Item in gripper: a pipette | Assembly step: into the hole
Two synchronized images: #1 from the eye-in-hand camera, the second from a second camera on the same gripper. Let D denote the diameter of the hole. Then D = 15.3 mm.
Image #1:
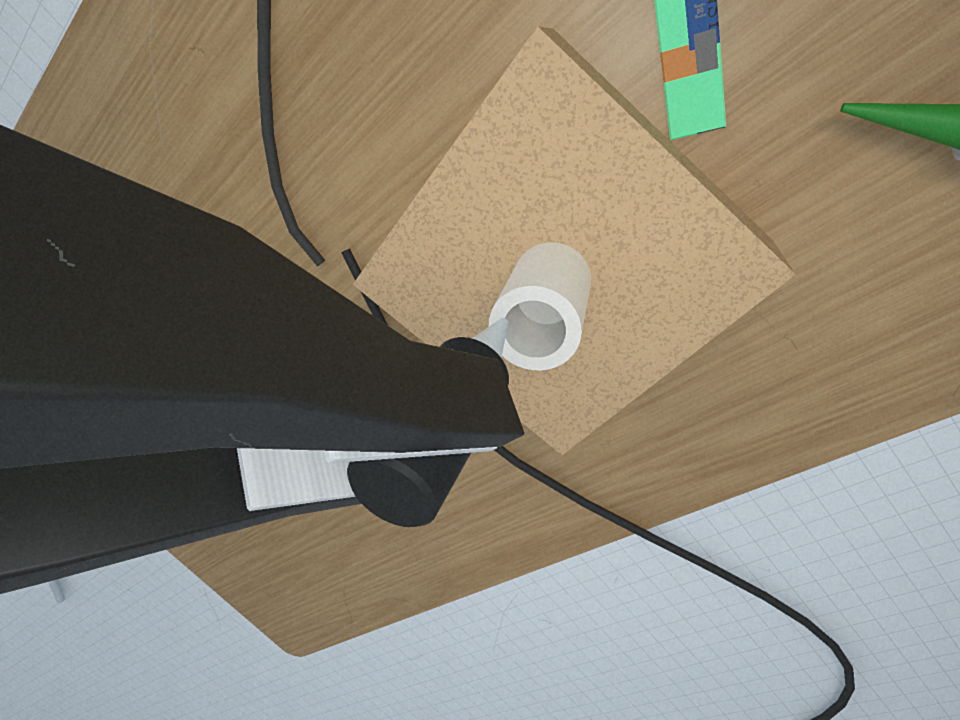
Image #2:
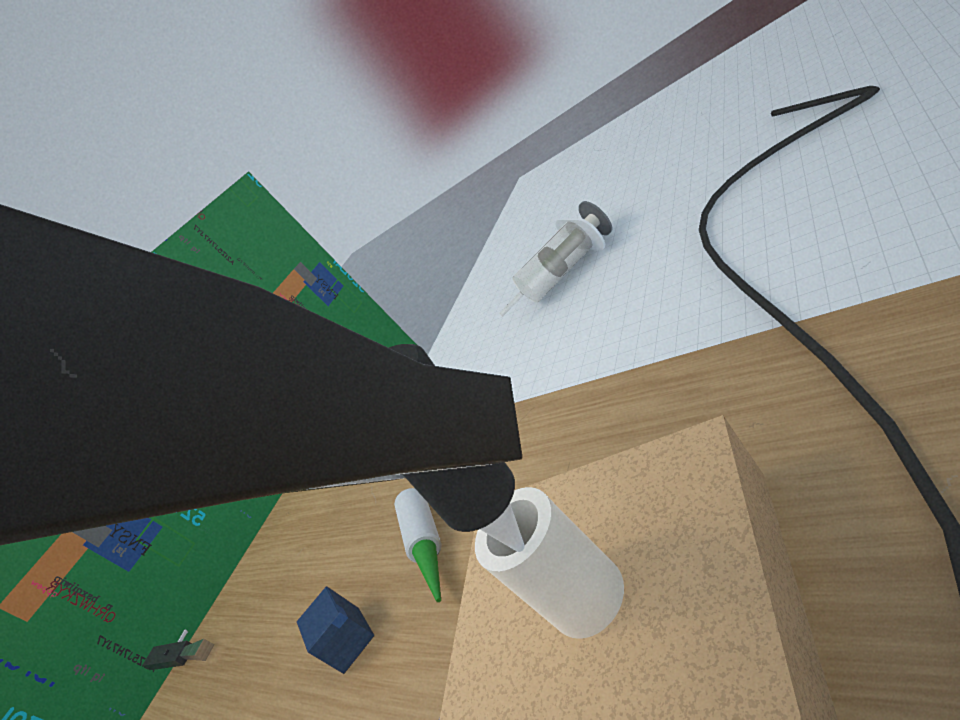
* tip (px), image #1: (503, 322)
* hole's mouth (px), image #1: (534, 329)
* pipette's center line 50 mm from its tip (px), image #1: (407, 467)
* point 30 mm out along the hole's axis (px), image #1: (510, 396)
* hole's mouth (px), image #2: (511, 527)
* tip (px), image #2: (520, 547)
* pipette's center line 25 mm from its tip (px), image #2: (467, 482)
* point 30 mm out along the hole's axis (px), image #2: (430, 452)
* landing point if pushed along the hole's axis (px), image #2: (521, 548)
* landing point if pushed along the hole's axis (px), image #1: (504, 321)
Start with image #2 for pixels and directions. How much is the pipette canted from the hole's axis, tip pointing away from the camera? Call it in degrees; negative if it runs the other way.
9
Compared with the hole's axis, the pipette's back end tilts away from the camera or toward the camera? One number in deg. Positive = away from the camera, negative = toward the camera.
-9
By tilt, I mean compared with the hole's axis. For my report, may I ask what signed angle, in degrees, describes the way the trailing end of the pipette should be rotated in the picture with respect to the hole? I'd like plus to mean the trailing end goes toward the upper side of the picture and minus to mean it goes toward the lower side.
-6°
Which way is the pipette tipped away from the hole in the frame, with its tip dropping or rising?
dropping
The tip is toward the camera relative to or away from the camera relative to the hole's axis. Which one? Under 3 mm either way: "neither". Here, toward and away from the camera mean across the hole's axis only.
toward
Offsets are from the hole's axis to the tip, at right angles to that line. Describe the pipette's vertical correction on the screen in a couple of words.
Move it up
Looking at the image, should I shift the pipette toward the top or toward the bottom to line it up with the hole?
Shift it toward the top of the image.
